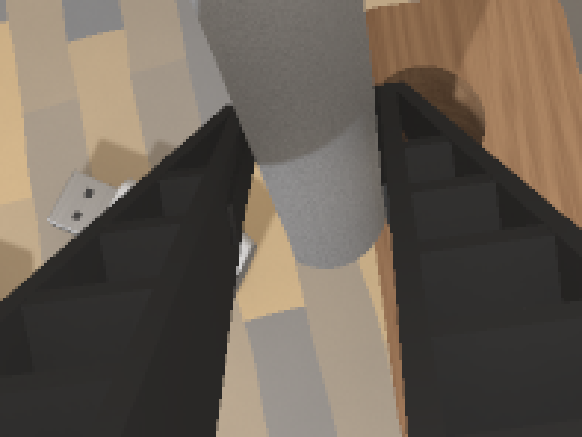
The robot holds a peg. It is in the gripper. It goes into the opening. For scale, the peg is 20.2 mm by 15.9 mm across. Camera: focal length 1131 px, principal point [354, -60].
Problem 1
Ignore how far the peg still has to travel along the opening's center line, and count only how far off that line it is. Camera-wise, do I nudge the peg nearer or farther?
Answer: farther

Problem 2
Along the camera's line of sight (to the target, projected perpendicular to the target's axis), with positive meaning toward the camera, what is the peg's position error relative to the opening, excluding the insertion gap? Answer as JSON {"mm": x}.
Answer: {"mm": 13.4}

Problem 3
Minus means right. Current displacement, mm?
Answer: 18.4 mm

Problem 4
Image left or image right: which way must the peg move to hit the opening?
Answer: Image right
